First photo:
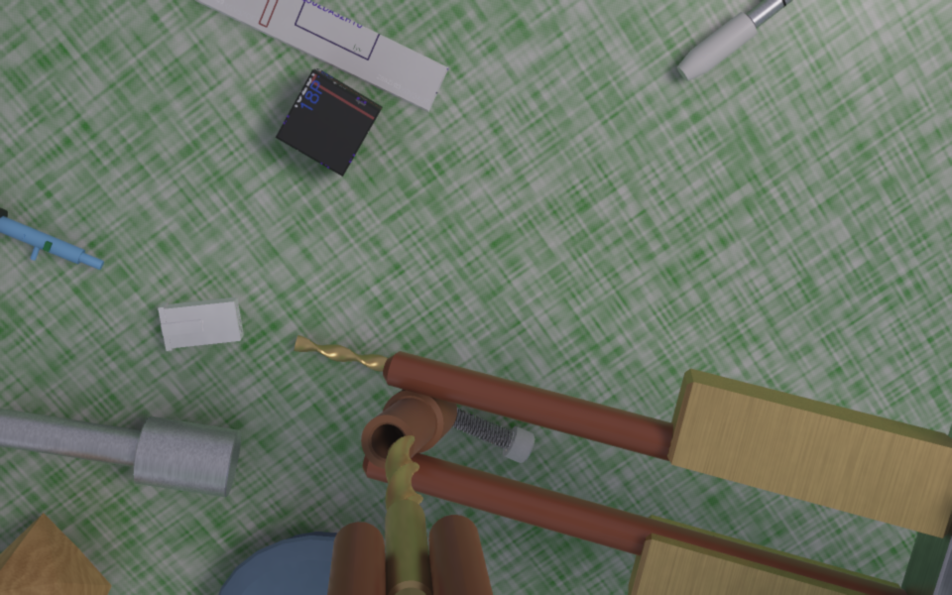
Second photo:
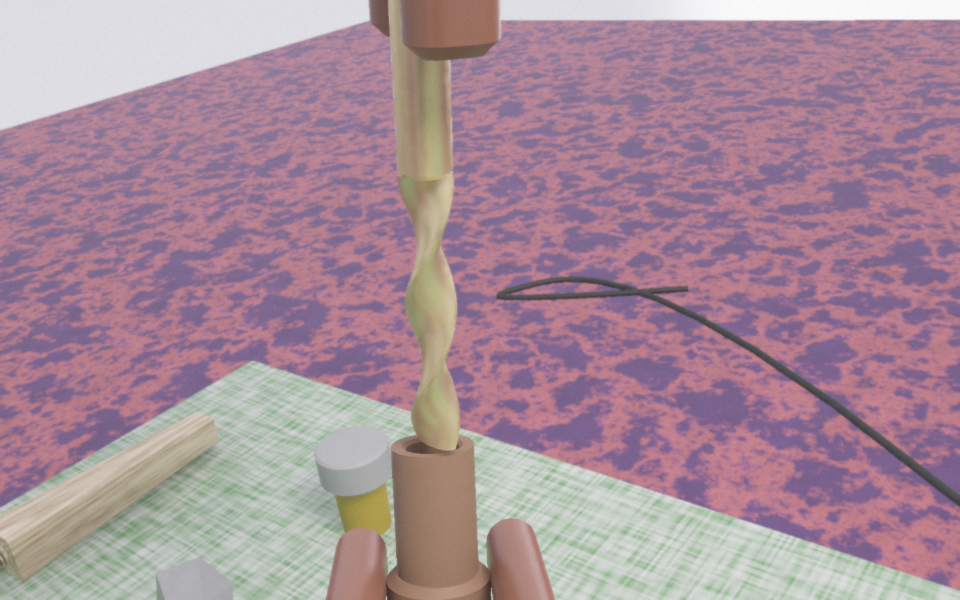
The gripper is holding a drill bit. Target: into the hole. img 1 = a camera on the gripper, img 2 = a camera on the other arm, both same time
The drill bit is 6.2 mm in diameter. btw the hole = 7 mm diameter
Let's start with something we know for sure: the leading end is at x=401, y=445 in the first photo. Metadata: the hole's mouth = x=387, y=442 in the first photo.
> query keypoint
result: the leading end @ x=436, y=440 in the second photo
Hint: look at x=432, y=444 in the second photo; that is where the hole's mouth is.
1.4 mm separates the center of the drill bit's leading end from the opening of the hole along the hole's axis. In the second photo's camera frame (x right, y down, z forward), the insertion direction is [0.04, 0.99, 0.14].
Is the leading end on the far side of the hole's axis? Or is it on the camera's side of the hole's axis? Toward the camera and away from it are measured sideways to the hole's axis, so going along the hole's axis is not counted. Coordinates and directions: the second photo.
Camera's side
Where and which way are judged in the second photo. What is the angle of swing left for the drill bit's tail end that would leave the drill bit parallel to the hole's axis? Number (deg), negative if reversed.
+0.1
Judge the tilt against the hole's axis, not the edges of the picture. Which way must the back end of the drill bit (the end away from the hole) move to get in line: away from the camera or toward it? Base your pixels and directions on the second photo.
Away from the camera
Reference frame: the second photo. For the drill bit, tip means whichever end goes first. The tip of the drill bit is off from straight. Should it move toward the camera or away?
toward
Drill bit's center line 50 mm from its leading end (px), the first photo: x=407, y=558
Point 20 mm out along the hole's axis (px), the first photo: x=354, y=470
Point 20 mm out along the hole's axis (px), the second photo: x=425, y=291
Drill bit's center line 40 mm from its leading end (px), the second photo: x=423, y=130
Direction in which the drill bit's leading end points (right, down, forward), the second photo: [0.01, 0.90, 0.43]
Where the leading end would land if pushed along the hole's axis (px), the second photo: x=436, y=451
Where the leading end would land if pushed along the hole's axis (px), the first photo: x=403, y=444
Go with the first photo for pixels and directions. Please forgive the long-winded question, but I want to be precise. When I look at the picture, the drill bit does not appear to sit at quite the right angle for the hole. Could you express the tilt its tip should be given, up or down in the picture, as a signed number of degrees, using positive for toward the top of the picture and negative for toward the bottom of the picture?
-3.9°
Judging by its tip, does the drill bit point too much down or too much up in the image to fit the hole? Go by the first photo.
up
